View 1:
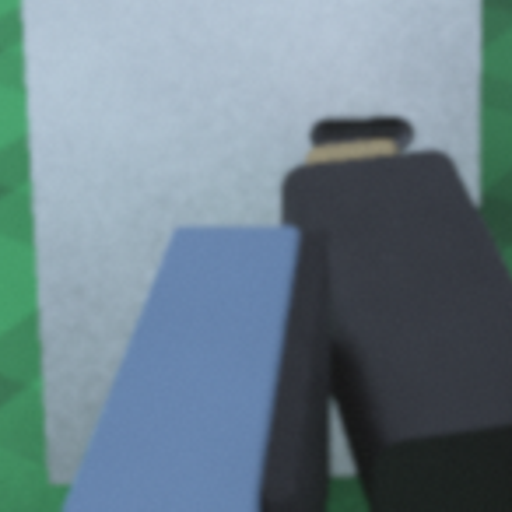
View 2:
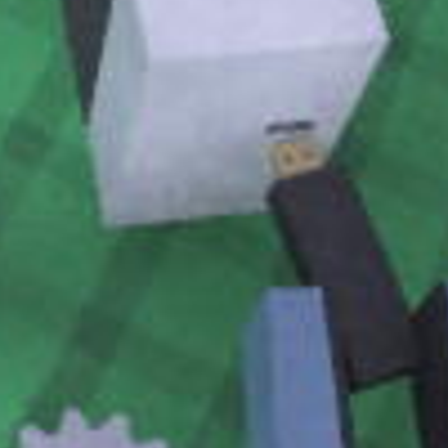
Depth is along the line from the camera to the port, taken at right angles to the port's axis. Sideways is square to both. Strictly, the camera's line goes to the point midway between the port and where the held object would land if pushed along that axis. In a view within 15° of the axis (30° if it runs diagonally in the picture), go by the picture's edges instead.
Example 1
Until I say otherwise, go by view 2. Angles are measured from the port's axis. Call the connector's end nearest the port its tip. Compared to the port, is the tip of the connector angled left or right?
Left.
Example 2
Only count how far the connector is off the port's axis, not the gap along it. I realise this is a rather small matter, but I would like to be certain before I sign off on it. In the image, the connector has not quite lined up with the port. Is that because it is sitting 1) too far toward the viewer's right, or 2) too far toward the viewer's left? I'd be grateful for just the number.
2
